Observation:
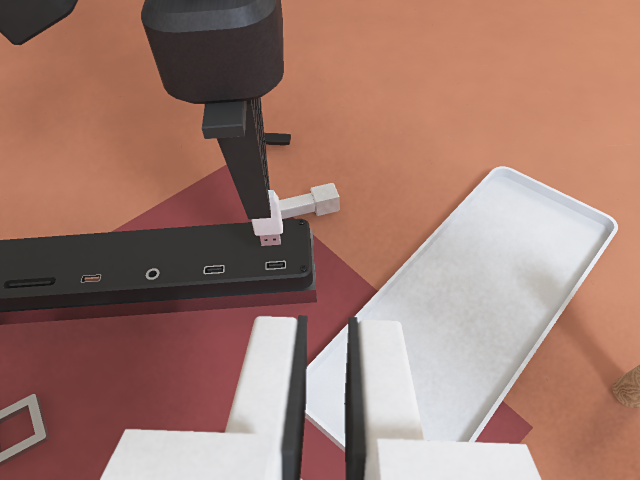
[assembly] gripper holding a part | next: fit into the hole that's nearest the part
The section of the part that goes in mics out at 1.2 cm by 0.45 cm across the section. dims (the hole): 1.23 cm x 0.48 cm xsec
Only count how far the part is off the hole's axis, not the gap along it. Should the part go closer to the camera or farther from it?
Farther

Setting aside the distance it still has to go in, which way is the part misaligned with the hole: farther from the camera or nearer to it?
Nearer
